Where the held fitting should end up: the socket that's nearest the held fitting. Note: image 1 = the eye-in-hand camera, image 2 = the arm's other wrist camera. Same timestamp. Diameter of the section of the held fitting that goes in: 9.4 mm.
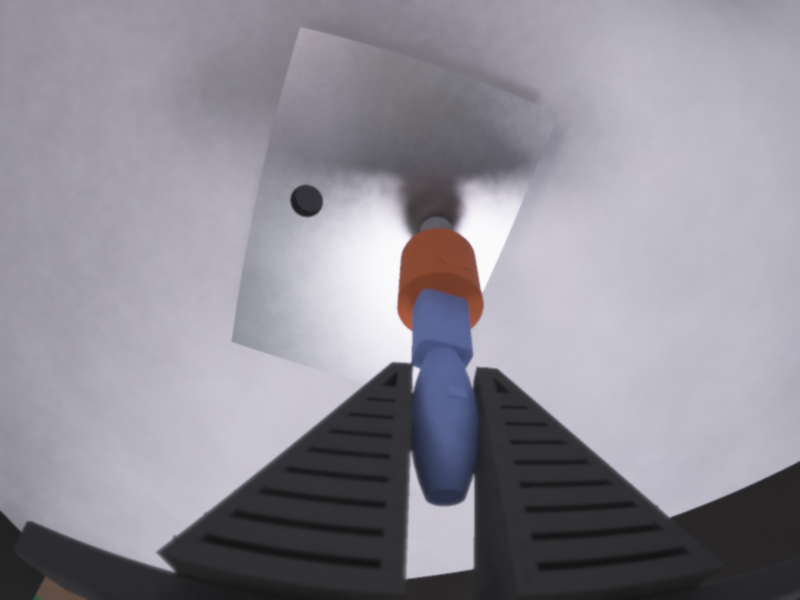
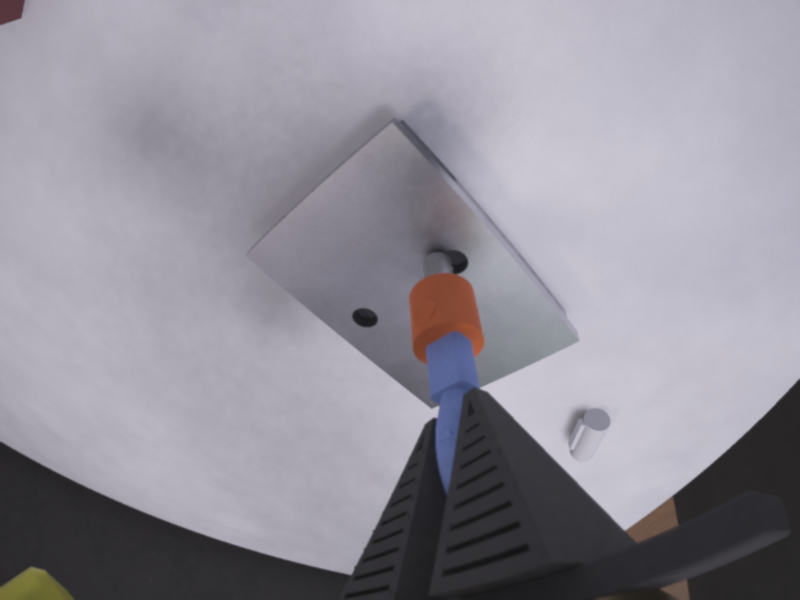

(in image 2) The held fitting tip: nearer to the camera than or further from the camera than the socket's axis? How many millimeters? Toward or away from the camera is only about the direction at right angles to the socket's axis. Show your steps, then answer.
Image 2: tip at (436, 262), socket at (453, 262)
Image 1: tip at (436, 230), socket at (443, 244)
Let g be the gap along the axis, d the offset away from image 2's camera, and s the offset to the right in image 2
s ≈ -5.5 mm
In image 2 it looks 0.5 mm out along the axis: 0.58 g + 0.82 d + 0.03 s = 0.5
In image 1 it looks -1.4 mm across the axis (right is positive): -0.94 d + 0.34 s = -1.4
Solving: g = 1.9 mm, d = -0.5 mm
Final answer: 0.5 mm nearer
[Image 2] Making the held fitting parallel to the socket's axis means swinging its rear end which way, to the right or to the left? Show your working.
Tip at (436, 262)
50 mm back along its center line: (455, 392)
If it were straight, that would be at (421, 380)
The difference has a component of 34.5 px to the right
At about 4.0 px/mm, that's 34.5 / 4.0 = 8.6 mm
Its rear end leans asin(8.6 / 50) = 10° that way, so its tip points to the left
Final answer: Left
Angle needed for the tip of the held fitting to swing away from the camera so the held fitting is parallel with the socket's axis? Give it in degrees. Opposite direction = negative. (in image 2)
5
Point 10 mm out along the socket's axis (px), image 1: (444, 257)
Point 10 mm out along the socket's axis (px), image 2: (452, 280)
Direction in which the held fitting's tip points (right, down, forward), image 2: [-0.04, -0.71, 0.70]
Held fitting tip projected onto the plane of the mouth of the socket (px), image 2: (437, 259)
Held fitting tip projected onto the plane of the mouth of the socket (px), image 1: (436, 228)
